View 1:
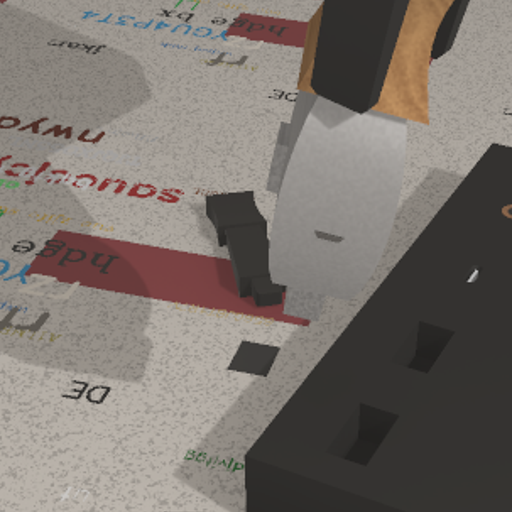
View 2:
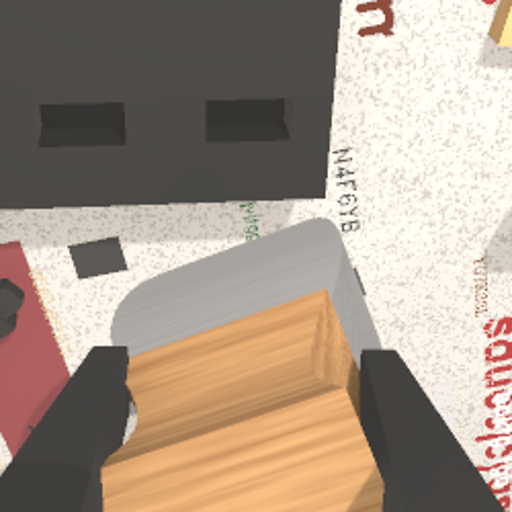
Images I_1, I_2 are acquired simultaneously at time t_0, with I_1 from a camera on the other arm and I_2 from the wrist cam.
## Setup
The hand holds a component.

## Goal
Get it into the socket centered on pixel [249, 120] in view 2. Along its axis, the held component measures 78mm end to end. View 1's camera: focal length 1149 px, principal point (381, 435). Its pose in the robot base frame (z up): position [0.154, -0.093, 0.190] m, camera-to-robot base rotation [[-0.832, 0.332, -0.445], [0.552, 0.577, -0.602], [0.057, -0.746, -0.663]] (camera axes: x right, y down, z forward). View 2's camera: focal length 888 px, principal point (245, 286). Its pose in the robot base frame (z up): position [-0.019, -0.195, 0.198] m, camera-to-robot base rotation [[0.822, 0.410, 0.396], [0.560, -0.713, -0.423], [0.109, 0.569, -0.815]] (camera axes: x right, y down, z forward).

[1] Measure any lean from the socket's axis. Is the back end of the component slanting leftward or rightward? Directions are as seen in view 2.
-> It slants leftward.

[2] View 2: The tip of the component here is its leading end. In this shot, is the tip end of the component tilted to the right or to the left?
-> It's tilted to the right.
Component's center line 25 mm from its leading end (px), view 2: (248, 315)
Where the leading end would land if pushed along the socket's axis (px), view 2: (234, 189)
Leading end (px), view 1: (302, 297)
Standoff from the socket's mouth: 29.4 mm
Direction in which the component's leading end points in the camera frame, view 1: [-0.27, 0.74, 0.61]

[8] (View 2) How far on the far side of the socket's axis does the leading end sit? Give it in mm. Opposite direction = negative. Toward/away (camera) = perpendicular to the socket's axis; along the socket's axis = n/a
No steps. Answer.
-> 15.7

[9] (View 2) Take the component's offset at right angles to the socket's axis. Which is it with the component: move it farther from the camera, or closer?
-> Move it closer to the camera, 15.7 mm.

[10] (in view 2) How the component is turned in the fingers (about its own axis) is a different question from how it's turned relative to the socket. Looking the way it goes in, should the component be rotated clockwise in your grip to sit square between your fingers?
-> Yes

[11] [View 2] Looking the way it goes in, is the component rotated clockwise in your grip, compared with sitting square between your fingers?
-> No
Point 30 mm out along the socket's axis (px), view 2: (266, 186)
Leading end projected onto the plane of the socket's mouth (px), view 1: (301, 403)
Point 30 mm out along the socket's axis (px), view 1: (369, 324)

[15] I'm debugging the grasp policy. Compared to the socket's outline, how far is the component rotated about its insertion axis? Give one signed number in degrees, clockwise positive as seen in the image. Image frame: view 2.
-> -22°

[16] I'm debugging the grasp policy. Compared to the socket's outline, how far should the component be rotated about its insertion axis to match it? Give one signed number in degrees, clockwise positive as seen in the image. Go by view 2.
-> 22°
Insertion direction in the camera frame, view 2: [-0.11, -0.57, 0.81]

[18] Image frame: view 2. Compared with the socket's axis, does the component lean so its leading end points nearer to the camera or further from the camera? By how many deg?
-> 12° further

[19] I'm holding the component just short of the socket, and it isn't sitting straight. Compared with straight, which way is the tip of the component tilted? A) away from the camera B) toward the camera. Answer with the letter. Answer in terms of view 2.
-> A
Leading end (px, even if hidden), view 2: (248, 260)
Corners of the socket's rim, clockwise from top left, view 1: (360, 402), (399, 415), (365, 466), (324, 452)
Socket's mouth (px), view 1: (363, 433)
